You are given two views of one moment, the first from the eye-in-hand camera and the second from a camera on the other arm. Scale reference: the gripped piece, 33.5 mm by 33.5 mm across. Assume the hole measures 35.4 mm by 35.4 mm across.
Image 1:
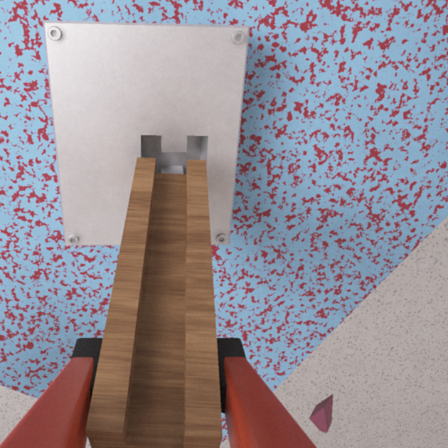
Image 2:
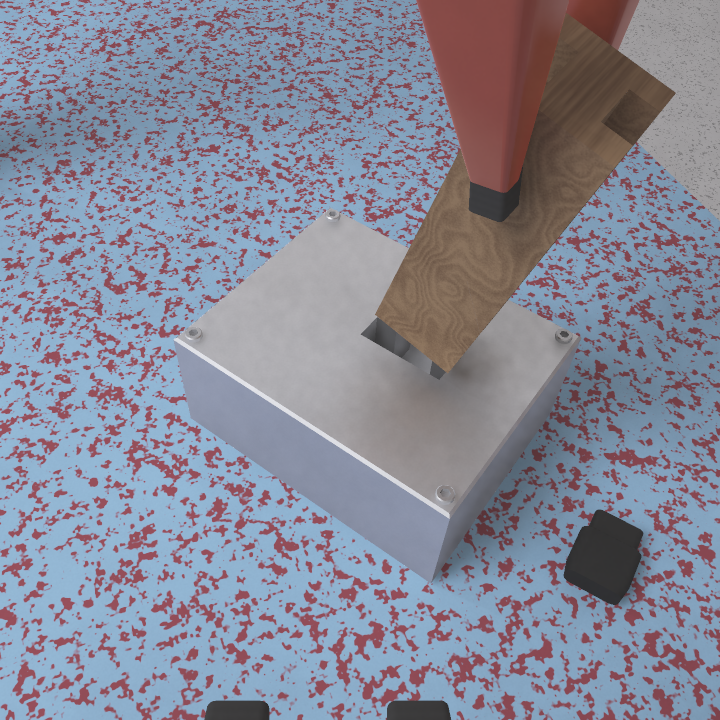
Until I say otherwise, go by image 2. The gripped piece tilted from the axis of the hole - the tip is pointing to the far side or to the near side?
Far side
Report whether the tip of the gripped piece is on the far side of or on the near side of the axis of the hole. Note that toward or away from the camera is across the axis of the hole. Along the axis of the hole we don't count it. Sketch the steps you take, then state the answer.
Image 2: tip at [436, 314], hole at [424, 328]
Image 1: tip at [170, 185], hole at [173, 167]
Let g be the gap along the axis, d the offset away from image 2's camera, and s the offset to the right in image 2
s ≈ 3.6 mm
In image 2 it looks 5.8 mm out along the axis: 0.67 g + 0.75 d - 0.01 s = 5.8
In image 1 it looks -2.8 mm across the axis (right is positive): 0.96 d + 0.28 s = -2.8
Solving: g = 13.2 mm, d = -4.0 mm
Answer: Near side
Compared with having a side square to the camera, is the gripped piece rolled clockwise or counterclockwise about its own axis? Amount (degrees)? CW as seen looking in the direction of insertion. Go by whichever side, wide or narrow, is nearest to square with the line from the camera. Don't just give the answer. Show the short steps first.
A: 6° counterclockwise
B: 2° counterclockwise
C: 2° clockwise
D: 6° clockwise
Across its tip, its midline runs from [401, 286] to [472, 343]
Square to the camera, that would run from [398, 289] to [475, 339]
So it's rolled about 6° clockwise
Answer: D
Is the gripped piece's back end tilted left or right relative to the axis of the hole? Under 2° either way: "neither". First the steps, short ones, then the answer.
Tip at [436, 314]
50 mm back along its center line: [487, 238]
If it were straight, that would be at [456, 207]
The difference has a component of 35.8 px right
At about 3.22 px/mm, that's 35.8 / 3.22 = 11.1 mm
Its back end leans asin(11.1 / 50) = 13° that way, so its tip points left
Answer: Right
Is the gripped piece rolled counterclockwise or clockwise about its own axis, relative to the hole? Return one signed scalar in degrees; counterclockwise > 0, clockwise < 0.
0
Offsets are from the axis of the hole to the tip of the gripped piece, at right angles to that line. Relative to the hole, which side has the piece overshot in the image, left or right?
Right
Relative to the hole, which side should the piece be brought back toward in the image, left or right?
Left
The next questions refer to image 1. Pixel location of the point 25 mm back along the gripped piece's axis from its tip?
[168, 220]
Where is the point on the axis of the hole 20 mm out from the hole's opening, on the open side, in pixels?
[175, 181]
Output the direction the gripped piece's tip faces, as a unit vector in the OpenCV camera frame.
[0.04, -0.62, 0.78]
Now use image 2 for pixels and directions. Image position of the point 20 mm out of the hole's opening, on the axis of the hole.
[430, 292]
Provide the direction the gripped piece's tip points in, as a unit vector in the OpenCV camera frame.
[-0.22, 0.42, 0.88]
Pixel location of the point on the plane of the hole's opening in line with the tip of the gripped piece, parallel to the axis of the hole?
[432, 337]
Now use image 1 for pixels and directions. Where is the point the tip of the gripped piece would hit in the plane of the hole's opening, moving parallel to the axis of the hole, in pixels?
[169, 175]
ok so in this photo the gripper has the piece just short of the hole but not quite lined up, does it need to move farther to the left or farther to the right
farther to the right
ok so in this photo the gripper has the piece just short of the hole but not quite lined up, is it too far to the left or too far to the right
too far to the left
